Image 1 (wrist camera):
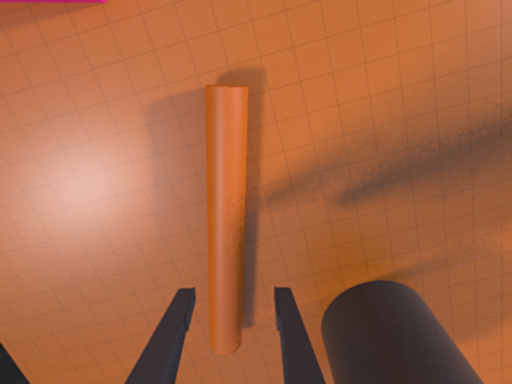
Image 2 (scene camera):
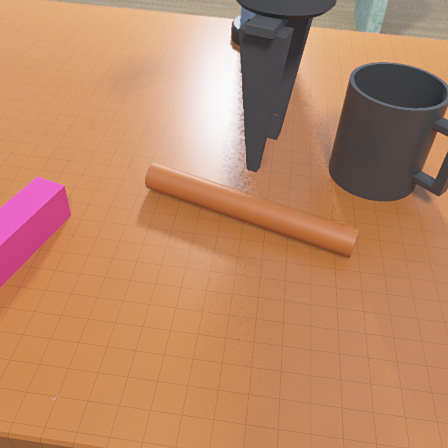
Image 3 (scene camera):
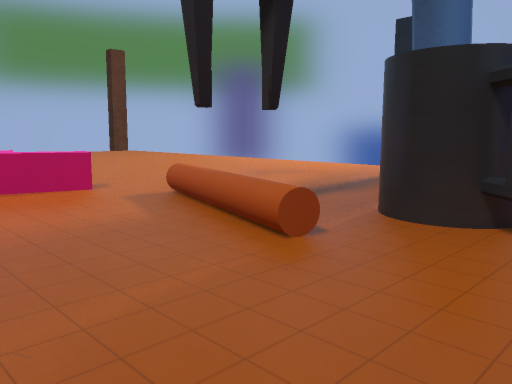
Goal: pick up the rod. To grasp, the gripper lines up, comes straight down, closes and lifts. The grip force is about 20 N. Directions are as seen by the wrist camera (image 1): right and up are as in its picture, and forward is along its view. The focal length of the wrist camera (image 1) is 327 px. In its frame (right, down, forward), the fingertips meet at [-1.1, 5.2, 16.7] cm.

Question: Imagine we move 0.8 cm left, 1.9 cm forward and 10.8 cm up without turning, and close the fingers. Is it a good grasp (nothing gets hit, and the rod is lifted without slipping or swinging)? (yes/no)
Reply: yes

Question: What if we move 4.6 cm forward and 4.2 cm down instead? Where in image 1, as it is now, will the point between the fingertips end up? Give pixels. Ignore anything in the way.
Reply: [239, 335]

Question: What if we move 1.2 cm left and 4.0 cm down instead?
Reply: [212, 371]

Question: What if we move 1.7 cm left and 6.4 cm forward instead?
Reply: [216, 264]

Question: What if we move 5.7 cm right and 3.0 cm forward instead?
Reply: [333, 277]
